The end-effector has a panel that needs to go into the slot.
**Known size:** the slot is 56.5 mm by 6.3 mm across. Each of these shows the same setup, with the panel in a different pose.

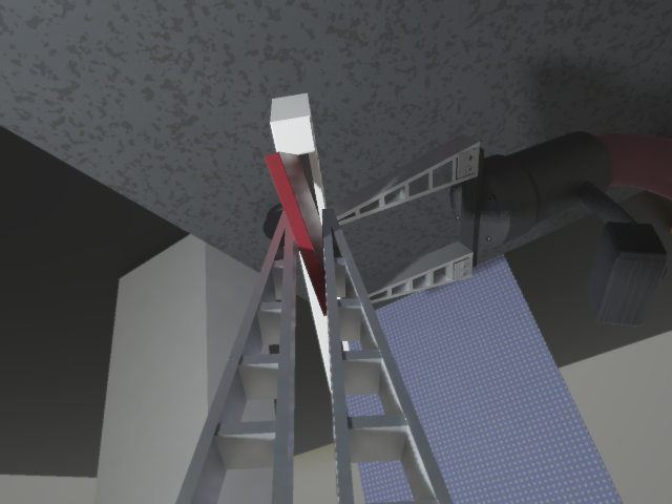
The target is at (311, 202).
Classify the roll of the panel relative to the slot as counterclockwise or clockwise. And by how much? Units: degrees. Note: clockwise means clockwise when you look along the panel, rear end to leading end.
Counterclockwise, 10°
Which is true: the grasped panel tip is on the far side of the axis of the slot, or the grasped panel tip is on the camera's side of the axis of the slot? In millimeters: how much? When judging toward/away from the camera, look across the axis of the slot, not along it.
Camera's side, 3.4 mm
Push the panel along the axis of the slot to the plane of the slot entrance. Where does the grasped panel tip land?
(310, 197)
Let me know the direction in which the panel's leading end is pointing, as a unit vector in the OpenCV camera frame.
[-0.02, -0.22, 0.98]
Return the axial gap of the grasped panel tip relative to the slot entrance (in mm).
10.9 mm

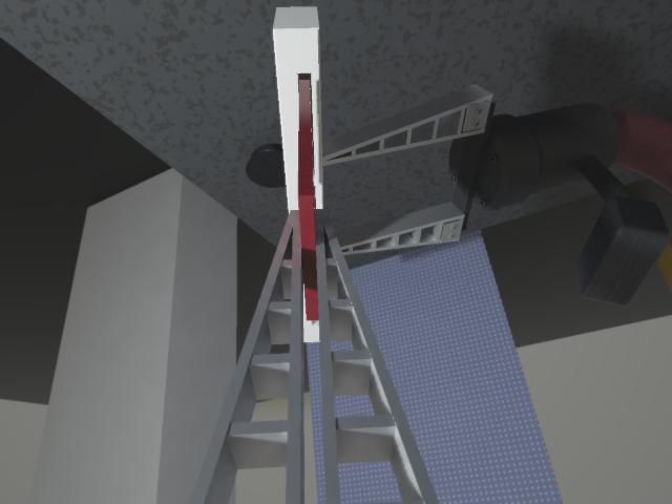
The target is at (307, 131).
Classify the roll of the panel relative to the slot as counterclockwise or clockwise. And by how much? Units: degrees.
0°
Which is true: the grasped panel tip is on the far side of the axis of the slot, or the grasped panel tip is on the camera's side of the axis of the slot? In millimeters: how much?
0.0 mm
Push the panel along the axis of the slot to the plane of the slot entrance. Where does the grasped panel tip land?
(307, 131)
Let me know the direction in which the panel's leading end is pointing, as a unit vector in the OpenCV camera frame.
[-0.05, -0.66, 0.75]
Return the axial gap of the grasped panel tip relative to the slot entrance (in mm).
6.2 mm

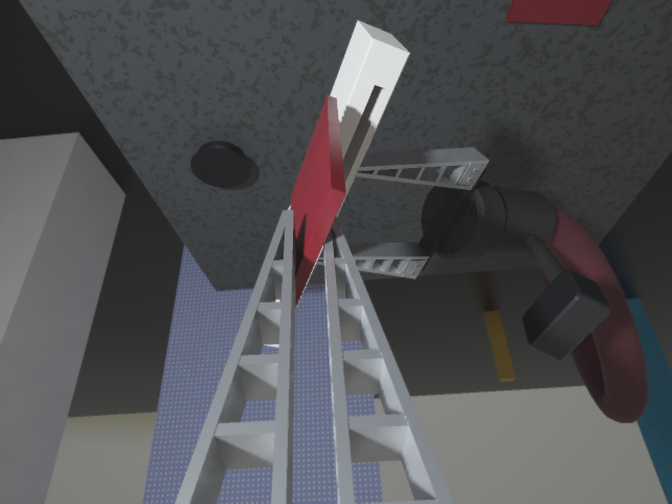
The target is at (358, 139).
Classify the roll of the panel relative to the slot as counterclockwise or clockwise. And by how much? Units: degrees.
0°
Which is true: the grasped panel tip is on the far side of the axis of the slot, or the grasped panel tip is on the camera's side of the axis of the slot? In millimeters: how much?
Camera's side, 7.8 mm
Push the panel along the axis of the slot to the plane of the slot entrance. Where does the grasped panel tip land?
(310, 139)
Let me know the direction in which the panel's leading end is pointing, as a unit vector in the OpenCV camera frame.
[-0.02, -0.59, 0.81]
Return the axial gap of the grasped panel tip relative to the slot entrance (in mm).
11.3 mm

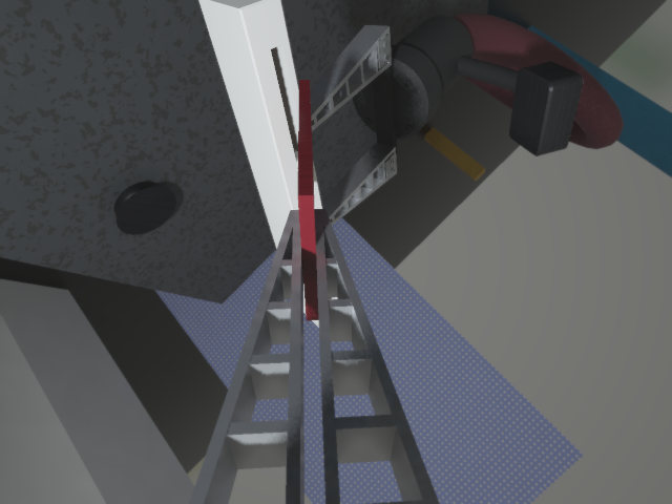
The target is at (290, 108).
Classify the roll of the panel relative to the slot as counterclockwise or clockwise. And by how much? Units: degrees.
Clockwise, 9°
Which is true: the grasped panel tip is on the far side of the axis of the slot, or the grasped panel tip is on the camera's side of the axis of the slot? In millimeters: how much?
Far side, 9.9 mm
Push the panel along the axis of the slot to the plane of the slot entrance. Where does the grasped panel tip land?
(297, 131)
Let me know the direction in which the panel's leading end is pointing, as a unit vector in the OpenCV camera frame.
[-0.05, -0.66, 0.75]
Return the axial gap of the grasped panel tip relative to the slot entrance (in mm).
8.8 mm

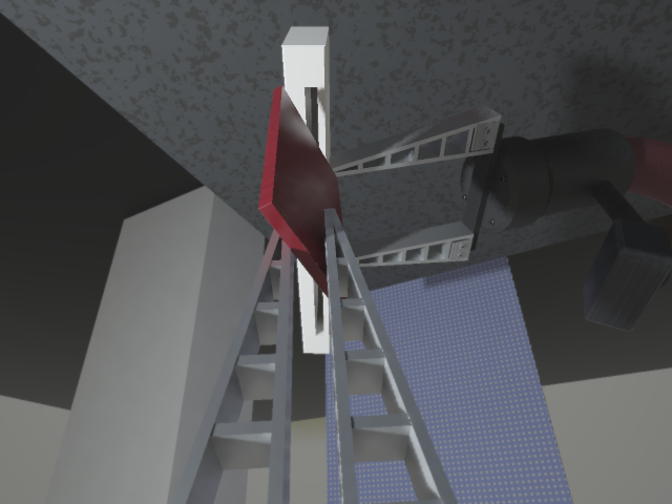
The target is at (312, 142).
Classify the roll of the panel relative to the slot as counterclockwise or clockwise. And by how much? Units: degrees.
Counterclockwise, 27°
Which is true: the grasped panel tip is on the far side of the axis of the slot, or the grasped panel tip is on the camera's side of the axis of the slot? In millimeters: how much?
Camera's side, 7.7 mm
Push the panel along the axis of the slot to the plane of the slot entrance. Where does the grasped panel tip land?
(309, 127)
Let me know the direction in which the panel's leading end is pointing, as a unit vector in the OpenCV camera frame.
[-0.05, -0.66, 0.75]
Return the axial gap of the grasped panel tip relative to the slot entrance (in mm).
11.8 mm
